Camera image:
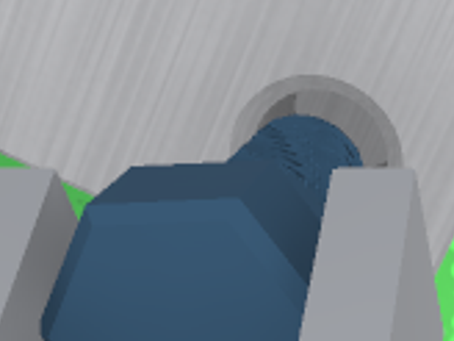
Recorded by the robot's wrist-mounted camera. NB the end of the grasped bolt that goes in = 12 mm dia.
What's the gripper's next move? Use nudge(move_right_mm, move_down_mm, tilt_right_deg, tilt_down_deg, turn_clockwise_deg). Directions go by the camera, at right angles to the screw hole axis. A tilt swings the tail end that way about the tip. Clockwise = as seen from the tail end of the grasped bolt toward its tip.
nudge(0.2, 0.0, 0, 0, 0)
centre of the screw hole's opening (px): (316, 160)
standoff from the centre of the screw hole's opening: 4.2 mm
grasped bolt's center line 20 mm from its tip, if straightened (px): (253, 237)
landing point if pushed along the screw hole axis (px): (314, 160)
